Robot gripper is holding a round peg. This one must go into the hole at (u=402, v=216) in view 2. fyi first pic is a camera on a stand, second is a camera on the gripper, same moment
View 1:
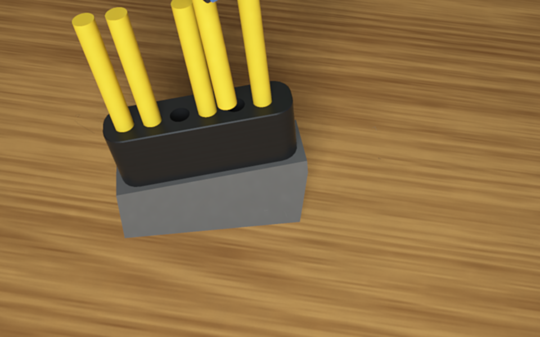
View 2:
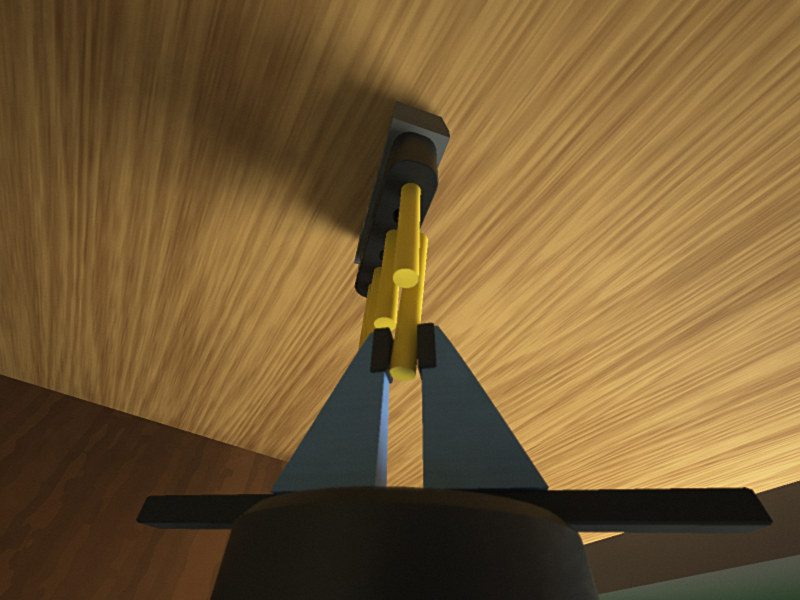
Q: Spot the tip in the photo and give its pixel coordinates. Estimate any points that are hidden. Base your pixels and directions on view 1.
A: x=227, y=103
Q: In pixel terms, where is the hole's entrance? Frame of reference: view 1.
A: x=234, y=104
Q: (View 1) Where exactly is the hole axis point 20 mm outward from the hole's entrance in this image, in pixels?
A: x=228, y=68
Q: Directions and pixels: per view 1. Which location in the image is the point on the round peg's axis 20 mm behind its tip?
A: x=218, y=63
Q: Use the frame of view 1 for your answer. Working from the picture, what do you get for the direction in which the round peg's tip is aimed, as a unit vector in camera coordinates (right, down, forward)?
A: [0.13, 0.68, 0.72]
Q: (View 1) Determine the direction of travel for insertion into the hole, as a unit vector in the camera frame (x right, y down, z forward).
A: [0.10, 0.65, 0.76]
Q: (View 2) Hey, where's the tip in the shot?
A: x=418, y=240
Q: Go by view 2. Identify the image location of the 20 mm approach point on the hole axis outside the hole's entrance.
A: x=399, y=243
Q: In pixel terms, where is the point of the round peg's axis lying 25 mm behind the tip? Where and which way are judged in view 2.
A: x=413, y=278
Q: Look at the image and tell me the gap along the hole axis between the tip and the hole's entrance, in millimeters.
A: 10.0
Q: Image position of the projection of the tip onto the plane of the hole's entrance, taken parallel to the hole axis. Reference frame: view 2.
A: x=418, y=227
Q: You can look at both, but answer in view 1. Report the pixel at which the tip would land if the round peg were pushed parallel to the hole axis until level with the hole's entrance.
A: x=230, y=120
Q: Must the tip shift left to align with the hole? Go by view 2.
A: yes
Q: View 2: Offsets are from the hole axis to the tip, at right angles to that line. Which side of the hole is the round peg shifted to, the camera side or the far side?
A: The far side, 5.3 mm.
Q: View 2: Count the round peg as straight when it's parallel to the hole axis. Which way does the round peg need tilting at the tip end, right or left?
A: Left
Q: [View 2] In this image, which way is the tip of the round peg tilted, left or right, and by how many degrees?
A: Right, 3 degrees
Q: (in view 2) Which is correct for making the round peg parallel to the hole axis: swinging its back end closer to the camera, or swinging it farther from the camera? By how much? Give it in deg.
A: 0°
